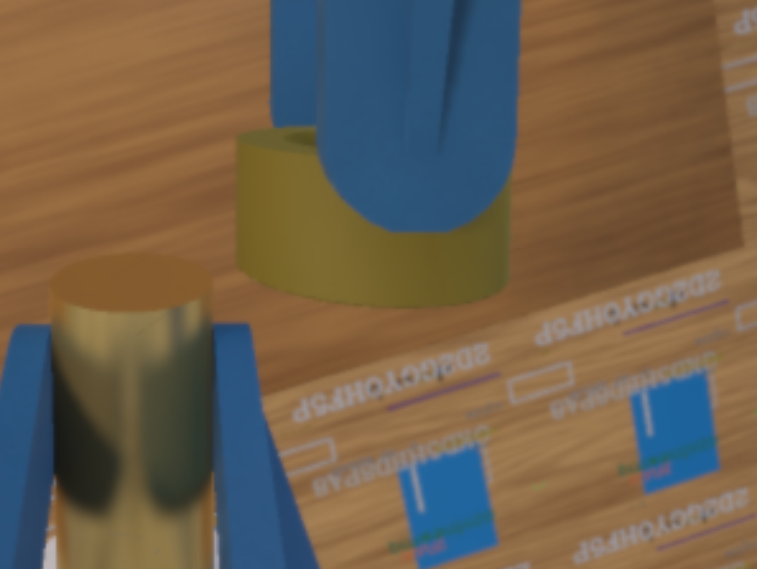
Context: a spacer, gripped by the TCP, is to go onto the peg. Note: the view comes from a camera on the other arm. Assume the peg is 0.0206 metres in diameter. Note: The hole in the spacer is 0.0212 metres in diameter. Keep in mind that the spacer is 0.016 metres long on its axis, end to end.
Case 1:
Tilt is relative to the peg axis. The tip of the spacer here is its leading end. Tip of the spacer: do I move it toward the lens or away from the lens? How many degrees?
Away from the lens, 4°
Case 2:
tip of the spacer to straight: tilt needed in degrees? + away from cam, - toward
+4°
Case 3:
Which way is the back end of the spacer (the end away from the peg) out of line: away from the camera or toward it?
Away from the camera
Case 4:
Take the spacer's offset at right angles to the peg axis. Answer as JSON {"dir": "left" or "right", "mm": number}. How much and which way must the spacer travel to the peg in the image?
{"dir": "left", "mm": 29.4}
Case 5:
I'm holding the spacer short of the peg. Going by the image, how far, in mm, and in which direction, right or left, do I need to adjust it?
29.4 mm, left
